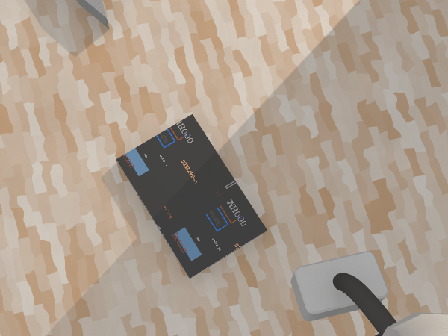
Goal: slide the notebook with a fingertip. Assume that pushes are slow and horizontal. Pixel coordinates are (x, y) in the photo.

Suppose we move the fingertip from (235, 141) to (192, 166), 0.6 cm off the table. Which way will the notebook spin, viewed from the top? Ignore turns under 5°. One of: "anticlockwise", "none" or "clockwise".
anticlockwise
